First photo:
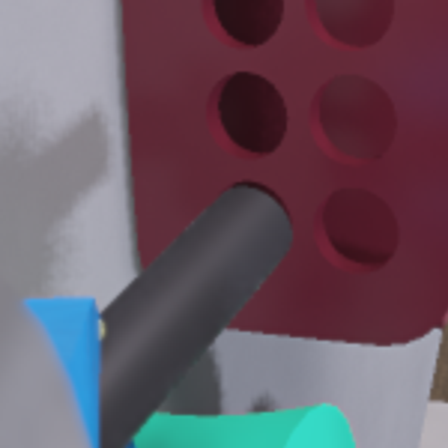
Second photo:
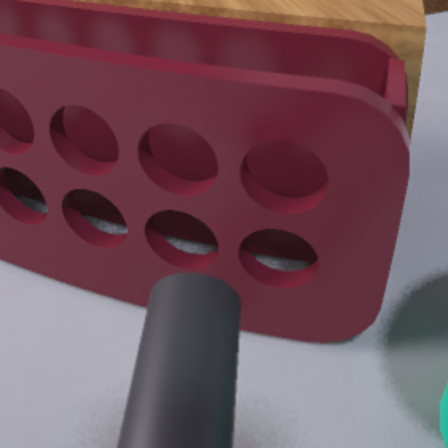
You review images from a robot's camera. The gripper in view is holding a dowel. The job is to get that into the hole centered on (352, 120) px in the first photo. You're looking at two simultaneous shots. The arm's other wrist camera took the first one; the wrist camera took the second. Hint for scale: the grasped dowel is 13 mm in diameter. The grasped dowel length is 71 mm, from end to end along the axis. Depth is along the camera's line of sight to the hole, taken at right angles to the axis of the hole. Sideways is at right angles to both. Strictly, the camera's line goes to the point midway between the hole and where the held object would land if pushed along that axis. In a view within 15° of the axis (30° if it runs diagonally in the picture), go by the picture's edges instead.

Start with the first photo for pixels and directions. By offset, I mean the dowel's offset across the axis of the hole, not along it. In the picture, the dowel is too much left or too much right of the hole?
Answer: Too much left
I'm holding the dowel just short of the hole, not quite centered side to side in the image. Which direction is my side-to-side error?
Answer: Leftward.
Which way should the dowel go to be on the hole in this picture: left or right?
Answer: right
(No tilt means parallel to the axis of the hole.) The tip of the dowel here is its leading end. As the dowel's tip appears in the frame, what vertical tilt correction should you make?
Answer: Tip tilted down
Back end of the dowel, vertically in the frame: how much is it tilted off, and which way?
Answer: 13°, down
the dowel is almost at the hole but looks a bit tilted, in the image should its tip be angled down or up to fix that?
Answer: its tip should be angled down.
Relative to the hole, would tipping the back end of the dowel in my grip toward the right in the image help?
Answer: Yes
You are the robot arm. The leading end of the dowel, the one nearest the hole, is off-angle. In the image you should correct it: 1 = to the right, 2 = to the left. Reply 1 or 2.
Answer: 2
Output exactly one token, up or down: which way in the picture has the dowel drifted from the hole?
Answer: down
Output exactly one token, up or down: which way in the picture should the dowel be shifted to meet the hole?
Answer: up
